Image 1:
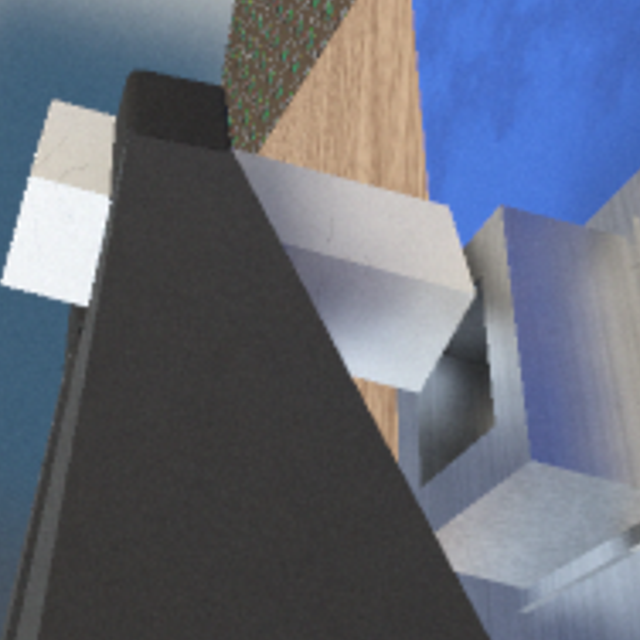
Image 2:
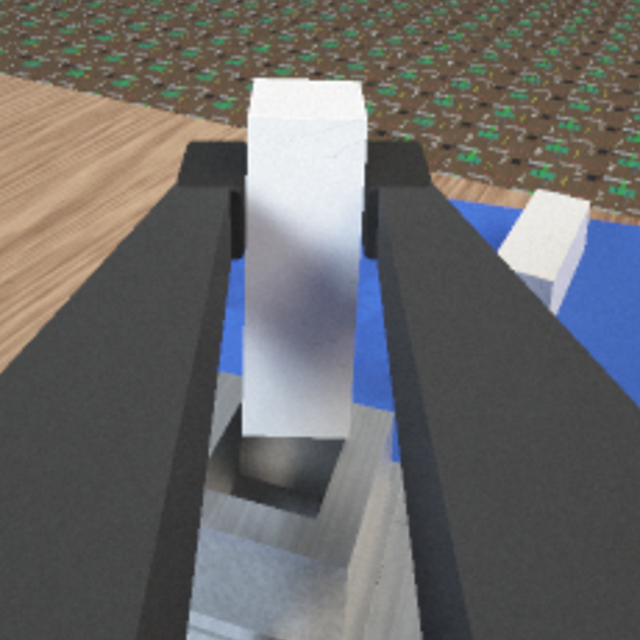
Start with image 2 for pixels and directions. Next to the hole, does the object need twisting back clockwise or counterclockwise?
clockwise
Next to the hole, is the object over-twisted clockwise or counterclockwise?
counterclockwise
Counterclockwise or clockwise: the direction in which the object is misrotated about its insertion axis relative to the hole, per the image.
counterclockwise
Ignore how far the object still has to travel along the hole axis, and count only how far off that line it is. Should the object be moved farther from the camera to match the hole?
No
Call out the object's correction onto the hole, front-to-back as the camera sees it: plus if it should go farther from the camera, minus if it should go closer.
-11 mm
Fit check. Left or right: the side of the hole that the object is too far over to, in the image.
Right
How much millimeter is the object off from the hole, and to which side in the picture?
3 mm to the right
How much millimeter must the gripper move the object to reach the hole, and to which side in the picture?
3 mm to the left
